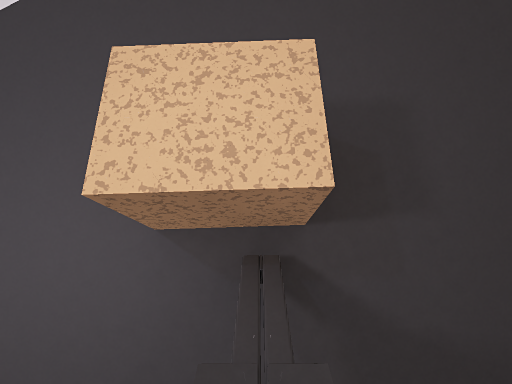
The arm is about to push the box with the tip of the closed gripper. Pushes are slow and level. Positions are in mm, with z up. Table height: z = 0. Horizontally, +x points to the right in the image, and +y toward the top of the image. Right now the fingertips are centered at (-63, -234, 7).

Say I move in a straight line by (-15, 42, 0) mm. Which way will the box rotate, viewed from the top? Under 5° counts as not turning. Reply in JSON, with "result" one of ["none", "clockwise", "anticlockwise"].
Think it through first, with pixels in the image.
The push goes from (261, 261) to (238, 197).
In the image, it goes mostly up.
The center of mass is at (222, 148). Projected to the push's height, it's at (228, 169).
The push's line passes through the center of mass.
Pushing up, through the center of mass, slides it with almost no turn.
Answer: {"result": "none"}

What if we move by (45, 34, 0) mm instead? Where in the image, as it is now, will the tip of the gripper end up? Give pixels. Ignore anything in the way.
(328, 208)

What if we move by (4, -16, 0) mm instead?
(268, 290)

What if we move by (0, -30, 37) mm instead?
(261, 325)
